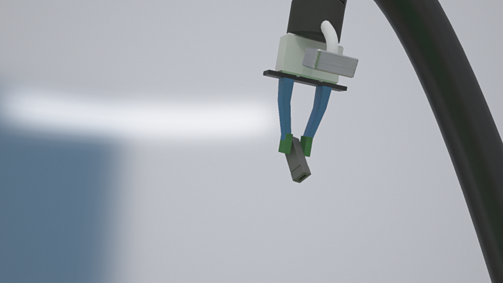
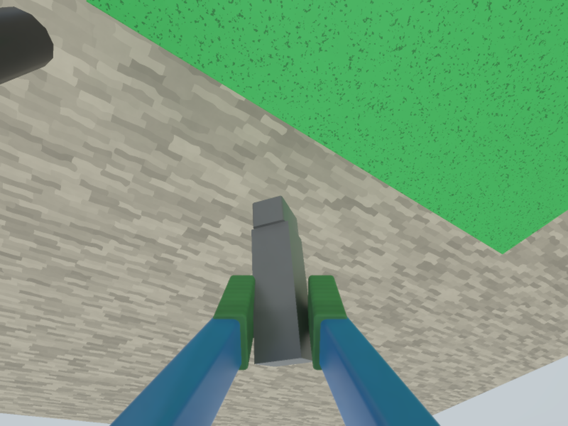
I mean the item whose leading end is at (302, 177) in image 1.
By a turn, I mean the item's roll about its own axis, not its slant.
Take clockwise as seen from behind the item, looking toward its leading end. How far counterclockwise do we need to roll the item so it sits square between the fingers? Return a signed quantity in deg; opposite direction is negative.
-19
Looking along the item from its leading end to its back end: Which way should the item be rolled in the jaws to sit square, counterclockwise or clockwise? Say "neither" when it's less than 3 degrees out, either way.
counterclockwise
